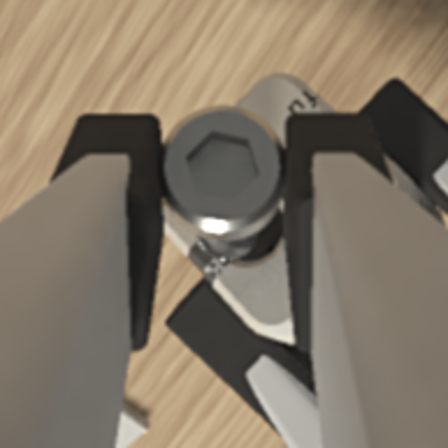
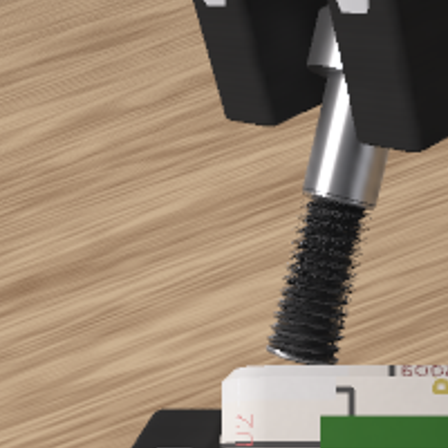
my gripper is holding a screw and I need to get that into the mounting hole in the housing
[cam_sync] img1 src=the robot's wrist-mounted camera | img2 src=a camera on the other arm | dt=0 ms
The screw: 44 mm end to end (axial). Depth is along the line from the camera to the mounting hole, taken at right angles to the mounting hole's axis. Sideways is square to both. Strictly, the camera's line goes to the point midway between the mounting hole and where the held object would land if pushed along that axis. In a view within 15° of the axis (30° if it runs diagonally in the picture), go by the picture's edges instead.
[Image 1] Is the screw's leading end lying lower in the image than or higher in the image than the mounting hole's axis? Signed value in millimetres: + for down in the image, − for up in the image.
2.2
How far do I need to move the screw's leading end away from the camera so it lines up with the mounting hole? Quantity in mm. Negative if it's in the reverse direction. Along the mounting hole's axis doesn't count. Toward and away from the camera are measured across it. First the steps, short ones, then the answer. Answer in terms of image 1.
Image 1: tip at (226, 229), mounting hole at (248, 224)
Image 2: tip at (300, 358), mounting hole at (319, 383)
Let g be the gap along the axis, d the offset away from image 1's camera, and s the offset downward in image 1
s ≈ 2.2 mm
In image 1 it looks 2.6 mm out along the axis: 0.4 g + 0.92 d - 0.01 s = 2.6
In image 2 it looks 3.2 mm out along the axis: 0.99 g - 0.13 d + 0.03 s = 3.2
Solving: g = 3.3 mm, d = 1.4 mm
So: -1.4
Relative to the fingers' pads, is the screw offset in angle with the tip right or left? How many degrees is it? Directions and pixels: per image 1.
0°
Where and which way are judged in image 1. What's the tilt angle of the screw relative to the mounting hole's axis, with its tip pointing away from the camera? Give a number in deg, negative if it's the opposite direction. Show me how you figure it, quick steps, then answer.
Tip at (226, 229)
30 mm back along its center line: (223, 189)
If it were straight, that would be at (142, 186)
The difference has a component of 65.9 px towards the camera
At about 6.75 px/mm, that's 65.9 / 6.75 = 9.8 mm
Its tail end leans asin(9.8 / 30) = 19° that way, so its tip points away from the camera
So: 19
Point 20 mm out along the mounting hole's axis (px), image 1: (198, 197)
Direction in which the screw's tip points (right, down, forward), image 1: [0.02, 0.30, 0.95]
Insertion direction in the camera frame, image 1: [0.38, 0.31, 0.87]
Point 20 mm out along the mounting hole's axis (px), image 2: (320, 232)
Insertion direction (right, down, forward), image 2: [0.00, 0.99, -0.11]
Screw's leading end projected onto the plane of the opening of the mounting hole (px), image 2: (300, 383)
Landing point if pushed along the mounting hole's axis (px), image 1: (234, 233)
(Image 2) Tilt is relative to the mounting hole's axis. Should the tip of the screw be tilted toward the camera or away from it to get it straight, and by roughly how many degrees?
Toward the camera, 17°
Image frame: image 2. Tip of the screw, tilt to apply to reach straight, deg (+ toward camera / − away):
17°
